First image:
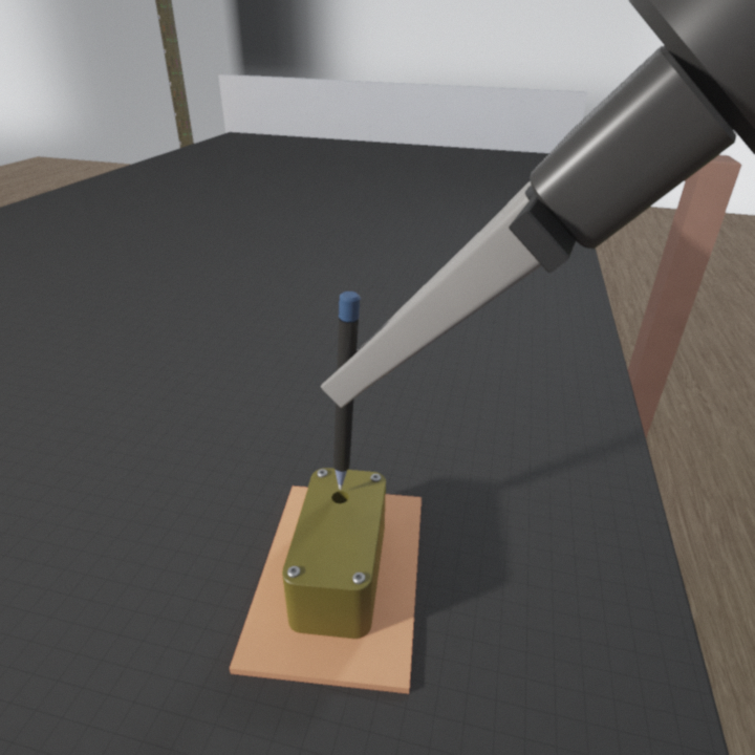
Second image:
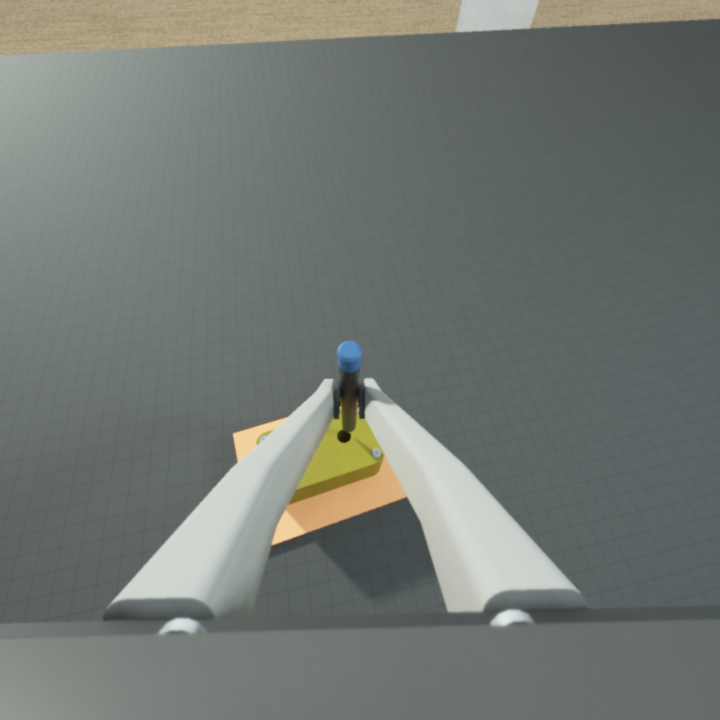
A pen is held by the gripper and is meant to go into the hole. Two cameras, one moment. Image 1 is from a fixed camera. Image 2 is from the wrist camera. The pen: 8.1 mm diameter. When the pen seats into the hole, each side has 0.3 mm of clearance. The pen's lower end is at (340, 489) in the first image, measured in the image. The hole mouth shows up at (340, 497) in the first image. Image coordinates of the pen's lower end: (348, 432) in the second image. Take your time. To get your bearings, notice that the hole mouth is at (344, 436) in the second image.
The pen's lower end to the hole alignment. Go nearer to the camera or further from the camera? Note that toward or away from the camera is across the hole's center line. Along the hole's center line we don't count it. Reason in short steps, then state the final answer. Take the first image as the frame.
The first image: bottom at (340, 489), hole at (340, 497)
The second image: bottom at (348, 432), hole at (344, 436)
Let g be the gap along the axis, d the offset away from the first image's camera, and s the offset to the right in the first image
s ≈ 0.2 mm
In the first image it looks 3.9 mm out along the axis: 0.7 g + 0.71 d = 3.9
In the second image it looks 3.0 mm across the axis (right is positive): 0.9 d + 0.44 s = 3.0
Solving: g = 2.3 mm, d = 3.2 mm
Answer: Nearer
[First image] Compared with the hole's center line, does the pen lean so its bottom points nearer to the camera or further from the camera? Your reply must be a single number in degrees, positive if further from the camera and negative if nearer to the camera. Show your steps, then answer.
If it were straight, the pen would be seen about 46° from end-on
It's seen about 44° from end-on
Its top leans 46 - 44 = 2° nearer to the camera, so its bottom points further from the camera
Answer: 2
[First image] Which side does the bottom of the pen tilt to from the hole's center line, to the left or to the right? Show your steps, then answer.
Bottom at (340, 489)
50 mm back along its center line: (344, 410)
If it were straight, that would be at (337, 408)
The difference has a component of 6.4 px to the right
At about 2.21 px/mm, that's 6.4 / 2.21 = 2.9 mm
Its top leans asin(2.9 / 50) = 3° that way, so its bottom points to the left
Answer: Left
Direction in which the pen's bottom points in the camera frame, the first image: [-0.08, 0.83, 0.55]
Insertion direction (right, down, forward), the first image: [-0.02, 0.85, 0.53]
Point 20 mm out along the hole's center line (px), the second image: (343, 424)
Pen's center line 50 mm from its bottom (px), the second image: (349, 405)
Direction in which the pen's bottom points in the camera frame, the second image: [-0.03, 0.44, 0.90]
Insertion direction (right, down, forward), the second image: [-0.03, 0.49, 0.87]
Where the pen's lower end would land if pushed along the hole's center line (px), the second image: (348, 433)
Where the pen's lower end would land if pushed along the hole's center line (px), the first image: (340, 492)
